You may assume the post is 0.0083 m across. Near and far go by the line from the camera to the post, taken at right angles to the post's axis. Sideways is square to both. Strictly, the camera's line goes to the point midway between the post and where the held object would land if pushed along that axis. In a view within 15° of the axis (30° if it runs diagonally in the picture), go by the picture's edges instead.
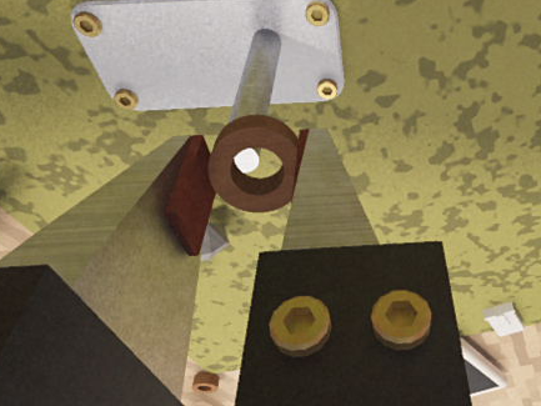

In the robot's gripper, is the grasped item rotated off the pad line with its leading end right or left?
left
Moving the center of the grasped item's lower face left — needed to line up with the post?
yes
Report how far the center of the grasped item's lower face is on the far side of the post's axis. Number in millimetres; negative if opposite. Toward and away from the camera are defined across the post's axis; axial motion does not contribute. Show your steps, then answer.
Leading end at (259, 156), post at (238, 158)
Gap along the axis ≈ 9.6 mm
Pushed straight on, it lands at (265, 124)
Its miss has a component of 39.1 px closer to the camera
Scale that way ≈ 3.63 px/mm
Offset = 39.1 / 3.63 = 10.8 mm
=> -10.8
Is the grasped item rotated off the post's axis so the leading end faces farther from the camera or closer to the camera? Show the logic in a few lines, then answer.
Leading end at (259, 156)
10 mm back along its center line: (257, 178)
If it were straight, that would be at (251, 194)
The difference has a component of 14.0 px closer to the camera
At about 4.08 px/mm, that's 14.0 / 4.08 = 3.4 mm
Its rear end leans asin(3.4 / 10) = 20° that way, so its leading end points farther from the camera
=> farther
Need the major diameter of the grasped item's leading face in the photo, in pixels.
90 px
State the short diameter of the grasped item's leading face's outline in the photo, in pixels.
80 px
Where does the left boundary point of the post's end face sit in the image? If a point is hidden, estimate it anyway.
(219, 153)
